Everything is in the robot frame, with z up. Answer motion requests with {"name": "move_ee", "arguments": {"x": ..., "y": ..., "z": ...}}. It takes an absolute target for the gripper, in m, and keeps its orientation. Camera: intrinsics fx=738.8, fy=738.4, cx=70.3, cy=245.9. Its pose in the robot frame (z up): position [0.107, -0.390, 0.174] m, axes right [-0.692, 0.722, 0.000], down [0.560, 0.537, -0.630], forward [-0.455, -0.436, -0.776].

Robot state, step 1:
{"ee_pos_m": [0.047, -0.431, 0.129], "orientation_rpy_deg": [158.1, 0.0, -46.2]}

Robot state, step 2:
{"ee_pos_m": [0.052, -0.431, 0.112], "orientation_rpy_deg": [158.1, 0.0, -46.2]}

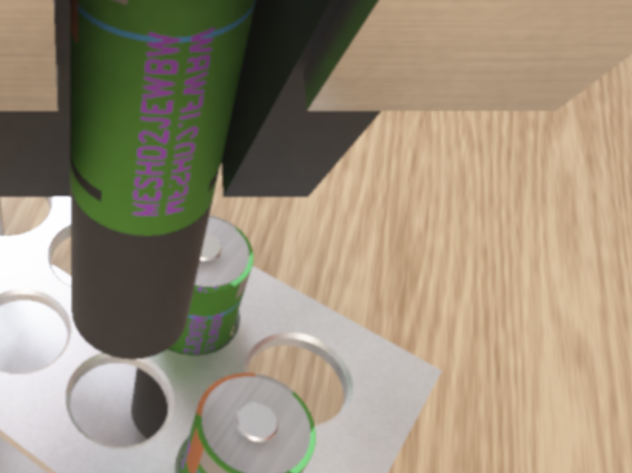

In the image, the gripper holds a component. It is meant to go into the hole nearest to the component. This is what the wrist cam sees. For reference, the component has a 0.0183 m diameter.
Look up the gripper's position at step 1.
[0.047, -0.431, 0.129]

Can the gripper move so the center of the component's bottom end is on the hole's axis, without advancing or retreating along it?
{"name": "move_ee", "arguments": {"x": 0.052, "y": -0.431, "z": 0.112}}

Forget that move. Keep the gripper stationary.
{"name": "move_ee", "arguments": {"x": 0.052, "y": -0.431, "z": 0.112}}

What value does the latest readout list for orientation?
[158.1, 0.0, -46.2]
